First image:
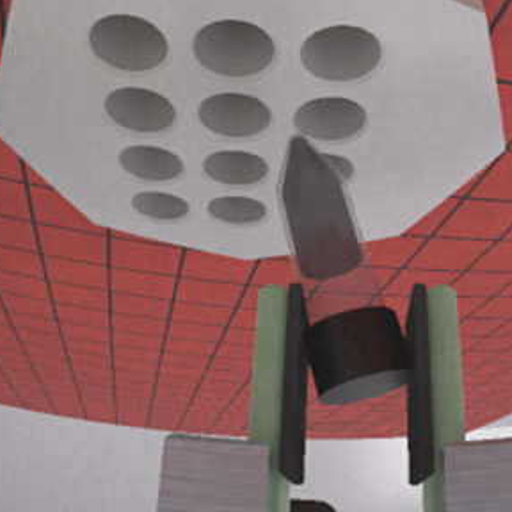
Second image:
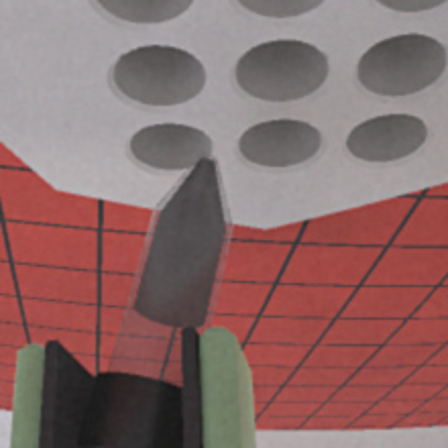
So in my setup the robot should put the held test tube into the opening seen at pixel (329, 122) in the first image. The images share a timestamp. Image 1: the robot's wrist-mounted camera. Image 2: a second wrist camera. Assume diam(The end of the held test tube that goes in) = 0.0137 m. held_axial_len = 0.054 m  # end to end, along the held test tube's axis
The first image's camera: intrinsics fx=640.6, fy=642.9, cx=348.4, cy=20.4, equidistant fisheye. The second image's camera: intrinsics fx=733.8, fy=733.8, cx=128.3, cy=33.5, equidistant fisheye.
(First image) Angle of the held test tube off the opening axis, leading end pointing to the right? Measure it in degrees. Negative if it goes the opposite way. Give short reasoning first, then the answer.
Leading end at [296, 137]
50 mm back along its center line: [362, 368]
If it were straight, that would be at [302, 378]
The difference has a component of 60.1 px to the right
At about 6.1 px/mm, that's 60.1 / 6.1 = 9.9 mm
Its rear end leans asin(9.9 / 50) = 11° that way, so its leading end points to the left
Answer: -11

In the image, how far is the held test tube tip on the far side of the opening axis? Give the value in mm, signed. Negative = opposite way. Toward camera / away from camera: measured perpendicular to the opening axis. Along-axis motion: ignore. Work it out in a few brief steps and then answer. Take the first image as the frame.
The first image: leading end at [296, 137], opening at [329, 122]
The second image: leading end at [207, 158], opening at [159, 81]
Let g be the gap along the axis, d the offset away from the first image's camera, and s the offset to the right in the first image
s ≈ -7.2 mm
In the first image it looks 2.7 mm out along the axis: 0.8 g + 0.6 d + 0.02 s = 2.7
In the second image it looks 13.1 mm out along the axis: 0.76 g - 0.63 d + 0.16 s = 13.1
Solving: g = 10.8 mm, d = -9.6 mm
Answer: -9.6

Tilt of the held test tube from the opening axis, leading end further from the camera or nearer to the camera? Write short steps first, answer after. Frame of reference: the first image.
If it were straight, the held test tube would be seen about 54° from end-on
It's seen about 53° from end-on
Its rear end leans 54 - 53 = 1° nearer to the camera, so its leading end points further from the camera
Answer: Further
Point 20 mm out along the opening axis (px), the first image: [333, 198]
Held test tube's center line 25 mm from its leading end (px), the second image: [175, 288]
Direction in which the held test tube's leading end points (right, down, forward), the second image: [0.26, -0.75, 0.61]
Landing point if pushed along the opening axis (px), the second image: [208, 110]
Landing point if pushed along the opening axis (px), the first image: [296, 96]

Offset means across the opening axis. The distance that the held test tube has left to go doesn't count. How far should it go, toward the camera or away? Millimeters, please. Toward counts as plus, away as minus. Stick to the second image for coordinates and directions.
+8.0 mm

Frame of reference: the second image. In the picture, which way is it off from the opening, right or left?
right
